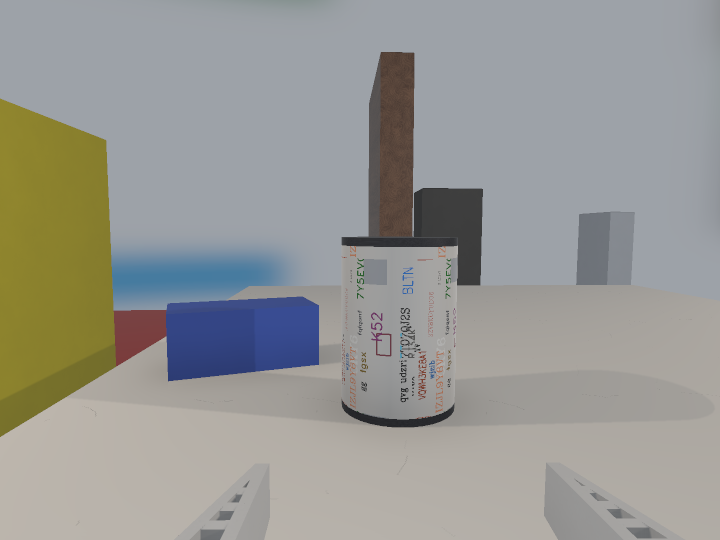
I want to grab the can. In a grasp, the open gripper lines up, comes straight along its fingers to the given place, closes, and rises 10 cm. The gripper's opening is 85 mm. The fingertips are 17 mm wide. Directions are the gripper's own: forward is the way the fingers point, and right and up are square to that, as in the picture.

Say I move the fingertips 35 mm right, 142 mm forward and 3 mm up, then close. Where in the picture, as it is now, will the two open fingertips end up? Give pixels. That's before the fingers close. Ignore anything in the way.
[368, 354] and [505, 354]

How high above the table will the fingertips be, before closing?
38 mm

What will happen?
A finger hits the can on the way in.

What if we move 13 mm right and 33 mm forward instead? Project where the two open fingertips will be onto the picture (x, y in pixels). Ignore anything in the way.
[320, 441] and [544, 440]

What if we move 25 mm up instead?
[268, 411] and [548, 410]

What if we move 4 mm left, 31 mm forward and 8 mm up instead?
[274, 422] and [500, 422]

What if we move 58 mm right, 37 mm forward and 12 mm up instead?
[437, 405] and [655, 405]
